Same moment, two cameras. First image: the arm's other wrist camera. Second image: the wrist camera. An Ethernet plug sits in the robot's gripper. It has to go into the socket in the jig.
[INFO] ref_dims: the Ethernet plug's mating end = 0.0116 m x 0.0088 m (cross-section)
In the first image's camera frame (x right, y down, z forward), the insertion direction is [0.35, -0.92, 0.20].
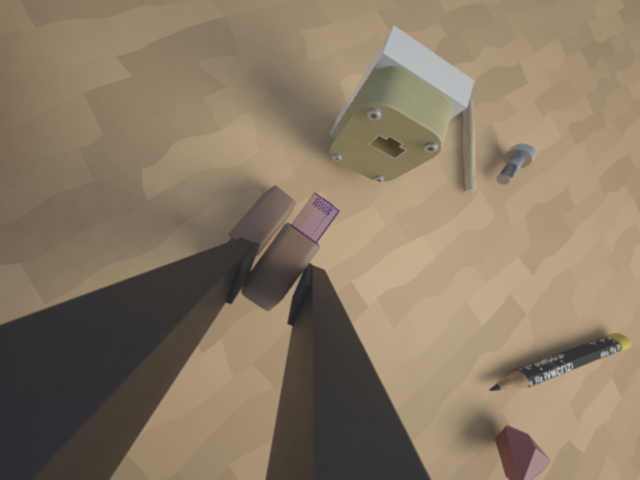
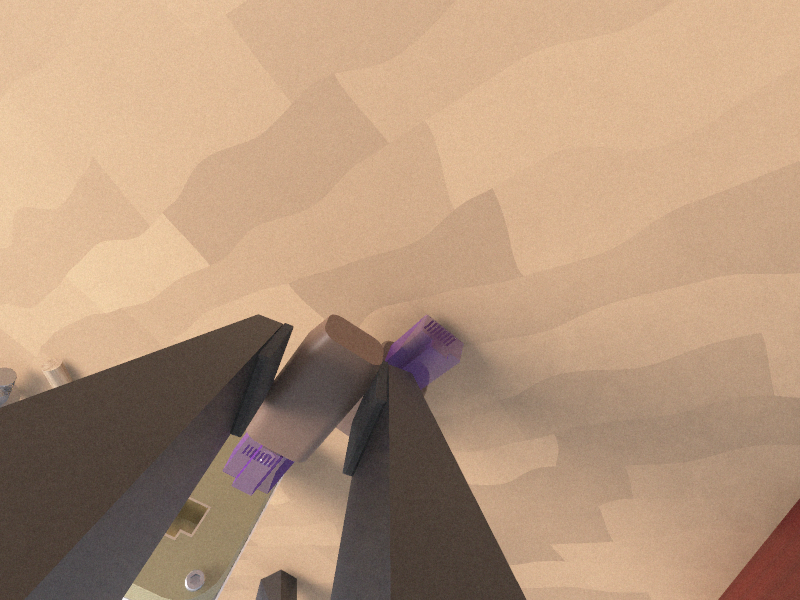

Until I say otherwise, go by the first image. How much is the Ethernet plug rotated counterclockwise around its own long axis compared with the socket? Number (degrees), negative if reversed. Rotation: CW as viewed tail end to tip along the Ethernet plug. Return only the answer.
6
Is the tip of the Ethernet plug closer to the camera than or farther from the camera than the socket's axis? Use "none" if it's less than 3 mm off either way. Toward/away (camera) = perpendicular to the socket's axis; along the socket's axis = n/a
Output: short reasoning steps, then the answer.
The first image: tip at [326, 201], socket at [387, 147]
The second image: tip at [249, 472], socket at [179, 511]
Let g be the gap along the axis, d the offset away from the first image's camera, and s the offset to the right in the first image
s ≈ -15.0 mm
In the first image it looks 23.7 mm out along the axis: 0.82 g + 0.57 d + 0.05 s = 23.7
In the second image it looks 6.6 mm out along the axis: 0.36 g + 0.9 d + 0.24 s = 6.6
Solving: g = 30.4 mm, d = -0.8 mm
Final answer: none
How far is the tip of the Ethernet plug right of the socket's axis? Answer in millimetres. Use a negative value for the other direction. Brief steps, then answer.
Tip at [326, 201], socket at [387, 147]
Gap along the axis ≈ 30.4 mm
Pushed straight in, it lands at [352, 134]
Its miss has a component of 37.3 px left
Scale that way ≈ 2.49 px/mm
Offset = 37.3 / 2.49 = 15.0 mm
Final answer: -15.0
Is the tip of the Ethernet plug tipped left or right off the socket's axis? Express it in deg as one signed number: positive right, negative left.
16
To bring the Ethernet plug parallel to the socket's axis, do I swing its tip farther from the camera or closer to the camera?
farther
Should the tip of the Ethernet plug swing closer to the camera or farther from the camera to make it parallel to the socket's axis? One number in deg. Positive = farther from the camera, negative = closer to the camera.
12
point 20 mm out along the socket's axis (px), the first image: [372, 191]
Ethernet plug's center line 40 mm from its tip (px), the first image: [265, 287]
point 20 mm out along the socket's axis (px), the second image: [182, 478]
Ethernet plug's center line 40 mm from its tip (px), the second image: [340, 358]
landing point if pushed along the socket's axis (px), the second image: [235, 521]
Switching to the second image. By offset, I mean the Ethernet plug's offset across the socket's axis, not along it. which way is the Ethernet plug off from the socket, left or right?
right
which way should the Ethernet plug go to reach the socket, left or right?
left
